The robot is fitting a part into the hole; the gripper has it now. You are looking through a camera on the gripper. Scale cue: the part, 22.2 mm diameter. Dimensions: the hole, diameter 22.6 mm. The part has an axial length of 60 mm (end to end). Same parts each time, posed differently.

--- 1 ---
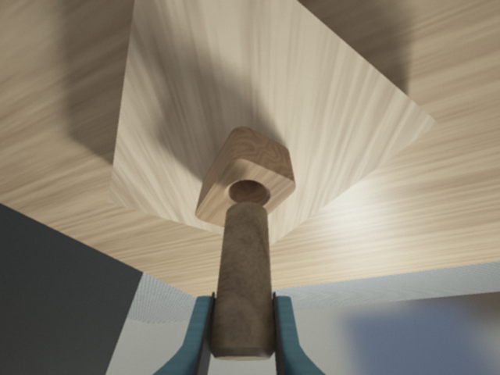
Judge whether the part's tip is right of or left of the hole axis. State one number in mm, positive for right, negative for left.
0
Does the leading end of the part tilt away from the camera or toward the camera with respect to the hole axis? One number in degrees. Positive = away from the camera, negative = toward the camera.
0
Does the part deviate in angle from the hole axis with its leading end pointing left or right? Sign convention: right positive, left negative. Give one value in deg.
0
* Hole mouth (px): (247, 195)

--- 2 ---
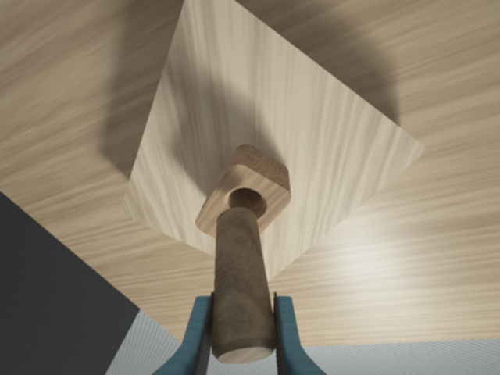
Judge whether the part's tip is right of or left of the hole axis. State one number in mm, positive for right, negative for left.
-3
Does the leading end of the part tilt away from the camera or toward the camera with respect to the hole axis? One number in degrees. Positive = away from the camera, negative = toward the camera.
-3
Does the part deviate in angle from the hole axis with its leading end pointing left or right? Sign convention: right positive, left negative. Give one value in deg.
-13
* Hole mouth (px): (245, 204)

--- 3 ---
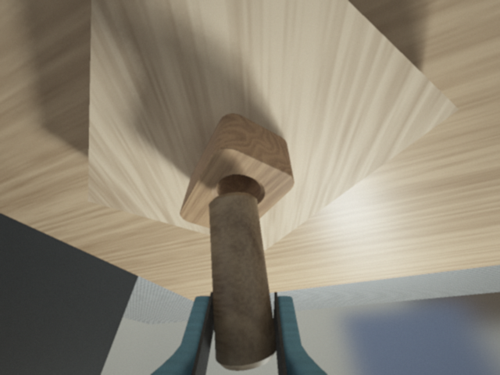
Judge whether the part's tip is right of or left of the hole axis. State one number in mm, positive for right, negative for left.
-2
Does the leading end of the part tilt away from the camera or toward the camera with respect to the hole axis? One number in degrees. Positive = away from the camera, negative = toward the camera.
-21
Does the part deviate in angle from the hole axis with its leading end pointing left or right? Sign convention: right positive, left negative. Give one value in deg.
-10
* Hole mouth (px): (238, 193)

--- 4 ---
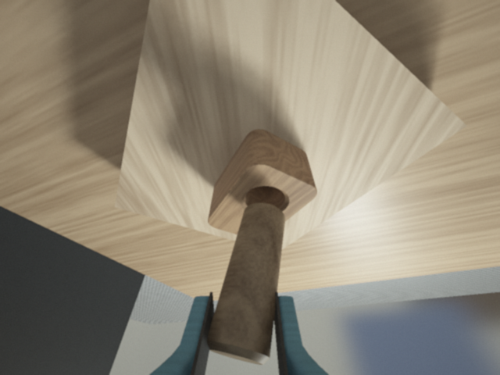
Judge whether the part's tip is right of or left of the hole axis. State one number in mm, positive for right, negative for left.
0
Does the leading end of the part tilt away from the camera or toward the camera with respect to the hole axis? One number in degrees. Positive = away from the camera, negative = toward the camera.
1
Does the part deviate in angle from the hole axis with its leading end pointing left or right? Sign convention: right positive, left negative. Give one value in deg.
11
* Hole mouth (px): (264, 202)
